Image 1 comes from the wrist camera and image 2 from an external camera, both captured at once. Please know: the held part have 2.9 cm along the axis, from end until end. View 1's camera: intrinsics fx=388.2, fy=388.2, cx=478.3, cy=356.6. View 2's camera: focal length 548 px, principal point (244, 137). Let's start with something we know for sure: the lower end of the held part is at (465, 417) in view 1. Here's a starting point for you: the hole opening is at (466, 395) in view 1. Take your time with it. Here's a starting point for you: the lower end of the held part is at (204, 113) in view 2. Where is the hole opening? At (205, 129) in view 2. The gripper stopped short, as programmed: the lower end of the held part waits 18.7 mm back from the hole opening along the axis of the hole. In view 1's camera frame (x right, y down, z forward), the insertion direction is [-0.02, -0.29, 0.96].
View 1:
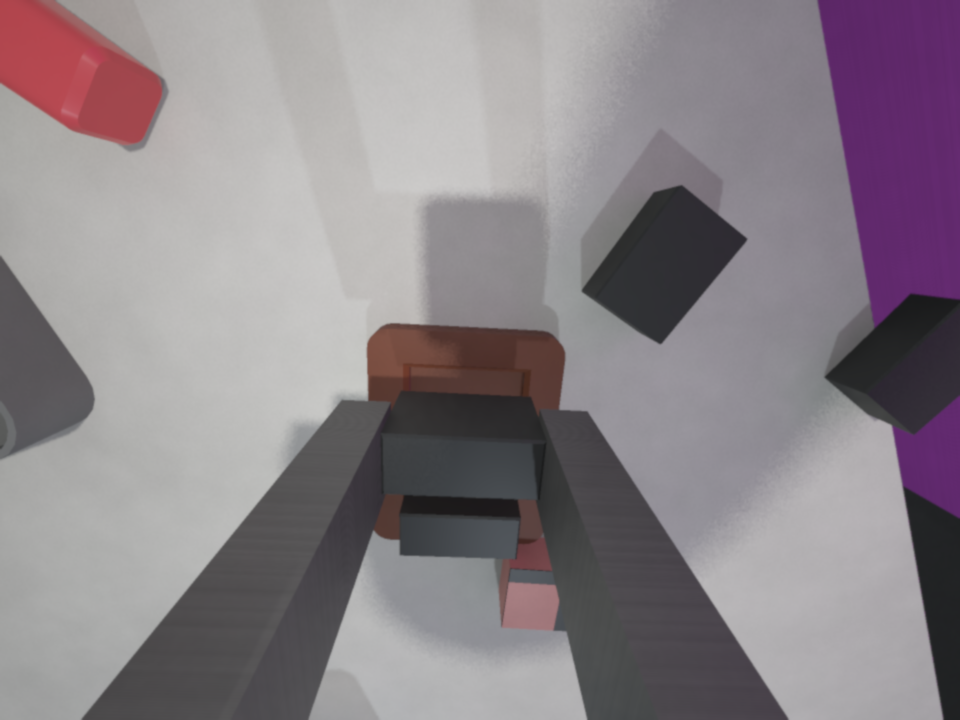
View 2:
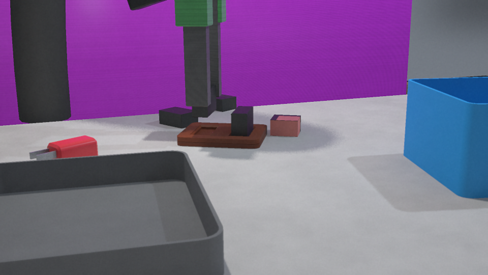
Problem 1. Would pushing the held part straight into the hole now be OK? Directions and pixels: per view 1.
Yes. It's lined up and straight, so guide it straight in.
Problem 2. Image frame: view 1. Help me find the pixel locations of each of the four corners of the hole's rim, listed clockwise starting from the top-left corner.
(408, 368), (525, 374), (520, 421), (408, 416)
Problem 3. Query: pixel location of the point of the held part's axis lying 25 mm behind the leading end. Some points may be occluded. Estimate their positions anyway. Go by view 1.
(462, 459)
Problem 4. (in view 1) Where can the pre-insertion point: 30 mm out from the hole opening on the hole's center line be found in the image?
(464, 434)
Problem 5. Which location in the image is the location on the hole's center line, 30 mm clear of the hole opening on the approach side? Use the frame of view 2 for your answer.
(204, 103)
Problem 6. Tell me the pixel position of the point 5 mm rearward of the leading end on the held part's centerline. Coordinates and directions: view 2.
(204, 109)
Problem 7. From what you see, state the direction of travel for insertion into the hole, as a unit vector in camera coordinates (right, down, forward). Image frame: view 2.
[0.01, 0.97, 0.25]
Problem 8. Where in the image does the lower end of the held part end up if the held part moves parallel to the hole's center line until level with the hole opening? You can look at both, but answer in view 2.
(205, 129)
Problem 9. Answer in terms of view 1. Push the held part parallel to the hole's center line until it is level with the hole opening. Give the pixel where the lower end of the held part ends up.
(465, 395)
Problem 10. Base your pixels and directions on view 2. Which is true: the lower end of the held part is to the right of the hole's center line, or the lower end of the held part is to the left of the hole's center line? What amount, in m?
0.0000 m
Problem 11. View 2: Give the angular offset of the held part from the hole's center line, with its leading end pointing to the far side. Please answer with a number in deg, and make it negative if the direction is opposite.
0.3
